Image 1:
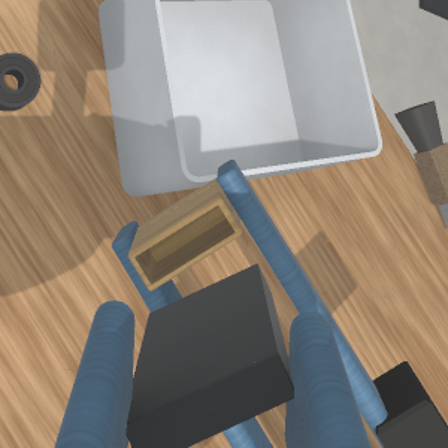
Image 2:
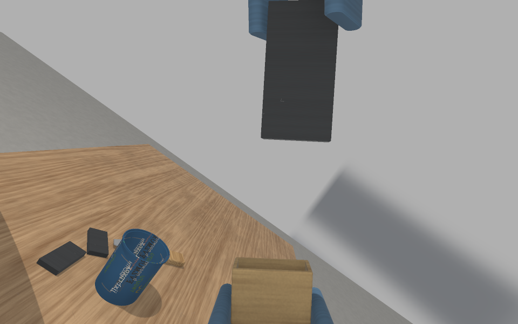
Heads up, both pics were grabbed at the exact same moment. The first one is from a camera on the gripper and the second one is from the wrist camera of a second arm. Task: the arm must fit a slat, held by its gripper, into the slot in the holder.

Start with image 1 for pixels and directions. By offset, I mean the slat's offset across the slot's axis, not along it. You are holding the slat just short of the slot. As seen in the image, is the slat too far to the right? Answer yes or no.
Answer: Yes
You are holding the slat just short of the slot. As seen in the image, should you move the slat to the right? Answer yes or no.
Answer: No
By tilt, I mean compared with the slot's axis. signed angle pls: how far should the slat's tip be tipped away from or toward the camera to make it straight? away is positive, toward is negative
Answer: -3°
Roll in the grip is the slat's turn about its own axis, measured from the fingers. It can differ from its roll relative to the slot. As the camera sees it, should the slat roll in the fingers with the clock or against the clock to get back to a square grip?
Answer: with the clock
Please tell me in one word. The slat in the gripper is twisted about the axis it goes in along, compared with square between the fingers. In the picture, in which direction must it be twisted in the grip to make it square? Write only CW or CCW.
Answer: CW
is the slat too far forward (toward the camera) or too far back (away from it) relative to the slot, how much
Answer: too far forward, 2.3 mm
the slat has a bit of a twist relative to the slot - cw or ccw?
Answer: cw
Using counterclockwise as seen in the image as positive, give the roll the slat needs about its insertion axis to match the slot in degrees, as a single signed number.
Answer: 7
